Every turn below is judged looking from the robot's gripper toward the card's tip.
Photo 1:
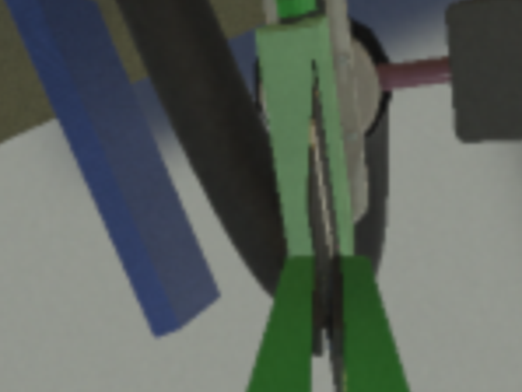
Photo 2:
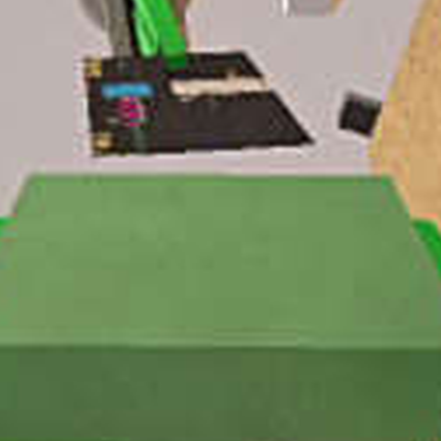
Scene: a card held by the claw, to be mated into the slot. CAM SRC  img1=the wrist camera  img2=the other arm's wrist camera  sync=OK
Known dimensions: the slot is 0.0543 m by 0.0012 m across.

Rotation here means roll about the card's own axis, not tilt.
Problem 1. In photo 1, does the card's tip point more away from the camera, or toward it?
Away
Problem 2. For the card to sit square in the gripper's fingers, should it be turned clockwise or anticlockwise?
Clockwise
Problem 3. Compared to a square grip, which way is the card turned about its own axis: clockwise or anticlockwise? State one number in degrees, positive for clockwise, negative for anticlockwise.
-7
